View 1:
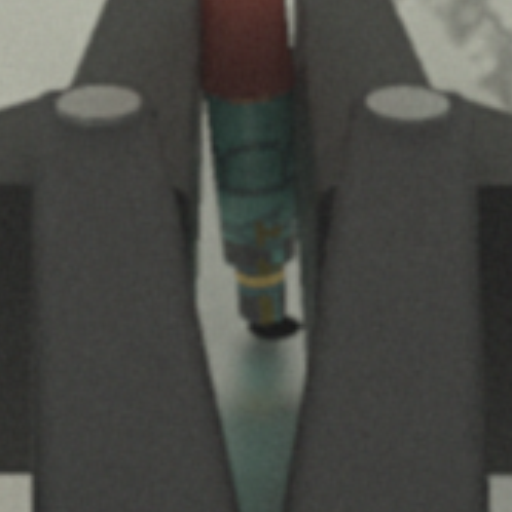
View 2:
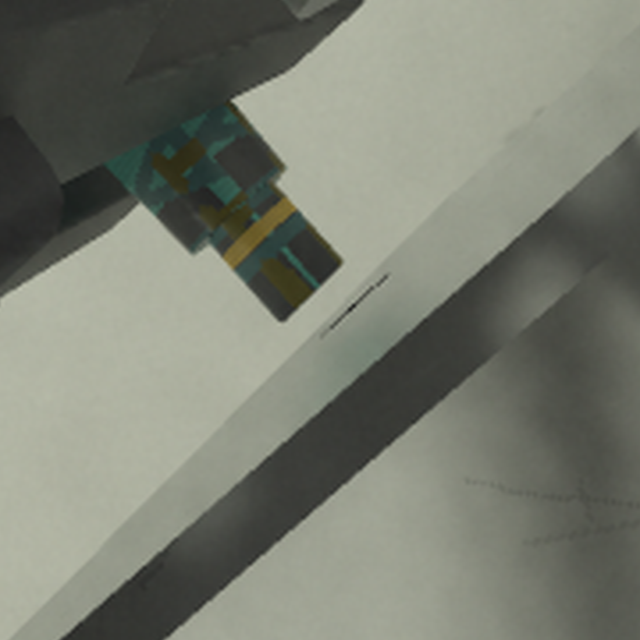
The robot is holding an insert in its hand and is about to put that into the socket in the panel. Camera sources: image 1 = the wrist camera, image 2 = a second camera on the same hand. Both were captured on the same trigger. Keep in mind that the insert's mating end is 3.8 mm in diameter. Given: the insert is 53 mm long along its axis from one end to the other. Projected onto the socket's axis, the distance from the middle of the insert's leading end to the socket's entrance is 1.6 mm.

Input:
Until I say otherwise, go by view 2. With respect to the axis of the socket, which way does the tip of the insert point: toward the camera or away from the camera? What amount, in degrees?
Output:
toward, 1 degree
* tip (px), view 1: (262, 311)
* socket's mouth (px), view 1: (274, 326)
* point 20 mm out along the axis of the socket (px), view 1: (269, 80)
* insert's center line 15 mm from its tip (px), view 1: (251, 127)
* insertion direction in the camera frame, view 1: [0.02, 0.96, 0.27]
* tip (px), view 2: (313, 293)
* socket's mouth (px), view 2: (354, 304)
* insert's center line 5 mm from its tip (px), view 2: (237, 207)
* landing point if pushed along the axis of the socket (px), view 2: (336, 321)
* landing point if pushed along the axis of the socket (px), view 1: (263, 330)

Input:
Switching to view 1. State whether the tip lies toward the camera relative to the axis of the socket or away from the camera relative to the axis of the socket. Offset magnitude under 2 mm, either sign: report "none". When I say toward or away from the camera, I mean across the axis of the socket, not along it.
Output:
none

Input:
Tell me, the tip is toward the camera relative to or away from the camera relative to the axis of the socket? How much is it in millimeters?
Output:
toward, 1 mm

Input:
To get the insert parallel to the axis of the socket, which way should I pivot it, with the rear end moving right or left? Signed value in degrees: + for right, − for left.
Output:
2

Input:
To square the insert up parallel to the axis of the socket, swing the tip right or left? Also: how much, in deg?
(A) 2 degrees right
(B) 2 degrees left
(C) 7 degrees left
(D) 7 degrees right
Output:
B
